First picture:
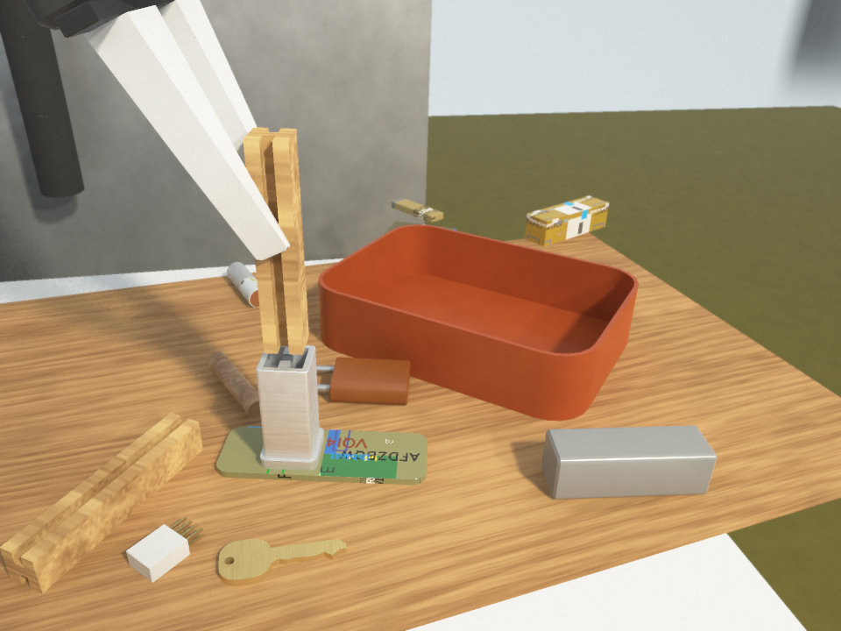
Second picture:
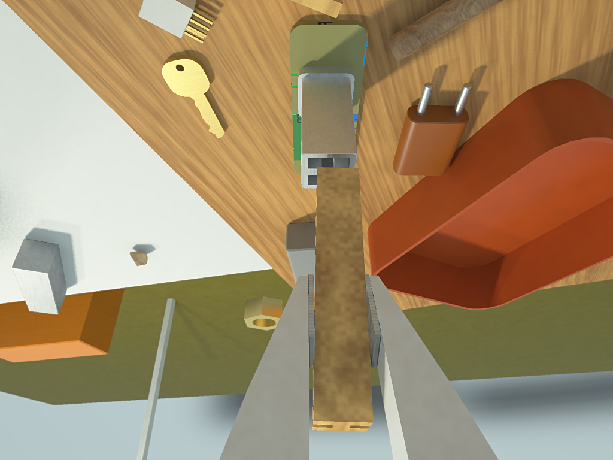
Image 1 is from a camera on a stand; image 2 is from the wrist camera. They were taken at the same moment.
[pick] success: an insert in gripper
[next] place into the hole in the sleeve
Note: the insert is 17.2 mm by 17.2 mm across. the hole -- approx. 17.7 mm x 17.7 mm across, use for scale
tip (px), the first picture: (287, 343)
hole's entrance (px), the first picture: (286, 357)
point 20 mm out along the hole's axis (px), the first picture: (283, 318)
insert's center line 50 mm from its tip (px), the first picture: (279, 243)
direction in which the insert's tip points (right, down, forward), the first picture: [-0.02, 0.87, 0.50]
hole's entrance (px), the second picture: (328, 172)
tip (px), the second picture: (336, 181)
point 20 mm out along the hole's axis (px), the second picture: (329, 209)
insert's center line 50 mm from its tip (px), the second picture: (338, 287)
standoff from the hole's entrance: 5.1 mm
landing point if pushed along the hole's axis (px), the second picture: (336, 171)
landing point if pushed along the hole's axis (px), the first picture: (287, 353)
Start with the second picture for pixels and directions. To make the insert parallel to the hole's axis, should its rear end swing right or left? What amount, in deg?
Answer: right, 1°
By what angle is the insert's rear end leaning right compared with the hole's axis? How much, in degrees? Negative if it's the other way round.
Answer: -1
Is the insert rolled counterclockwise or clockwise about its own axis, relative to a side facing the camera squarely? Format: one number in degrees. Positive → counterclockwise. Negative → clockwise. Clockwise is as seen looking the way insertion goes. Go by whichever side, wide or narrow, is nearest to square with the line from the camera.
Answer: -4
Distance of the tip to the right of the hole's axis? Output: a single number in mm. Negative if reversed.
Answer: 3.5
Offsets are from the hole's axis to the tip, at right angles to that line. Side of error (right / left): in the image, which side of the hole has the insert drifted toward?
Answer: Right
